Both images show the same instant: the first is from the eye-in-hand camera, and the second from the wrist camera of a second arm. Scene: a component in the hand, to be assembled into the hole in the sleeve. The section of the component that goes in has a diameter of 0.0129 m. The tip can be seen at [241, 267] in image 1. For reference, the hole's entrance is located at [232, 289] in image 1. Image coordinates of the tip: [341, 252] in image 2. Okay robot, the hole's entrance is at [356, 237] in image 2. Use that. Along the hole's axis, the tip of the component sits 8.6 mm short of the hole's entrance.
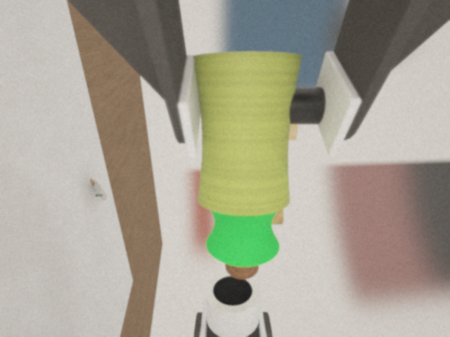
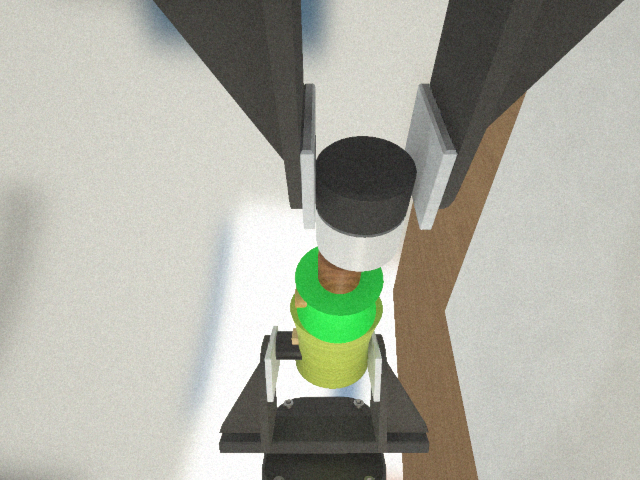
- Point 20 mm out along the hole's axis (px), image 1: [232, 245]
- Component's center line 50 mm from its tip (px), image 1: [244, 140]
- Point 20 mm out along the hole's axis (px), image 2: [351, 281]
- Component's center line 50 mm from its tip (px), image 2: [333, 333]
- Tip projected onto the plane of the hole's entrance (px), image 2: [342, 232]
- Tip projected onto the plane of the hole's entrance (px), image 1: [241, 286]
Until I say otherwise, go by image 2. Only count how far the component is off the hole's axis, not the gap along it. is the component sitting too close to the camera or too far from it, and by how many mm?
too far from the camera, 1.5 mm
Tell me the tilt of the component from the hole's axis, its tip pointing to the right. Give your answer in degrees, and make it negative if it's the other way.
0.6
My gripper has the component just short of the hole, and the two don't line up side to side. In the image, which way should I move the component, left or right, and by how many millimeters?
Right, 3.8 mm
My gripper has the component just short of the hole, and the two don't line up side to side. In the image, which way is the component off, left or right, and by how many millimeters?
Left, 3.8 mm
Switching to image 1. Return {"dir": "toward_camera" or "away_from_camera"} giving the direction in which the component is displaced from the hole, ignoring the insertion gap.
{"dir": "away_from_camera"}
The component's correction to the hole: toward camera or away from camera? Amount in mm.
Toward camera, 2.1 mm.
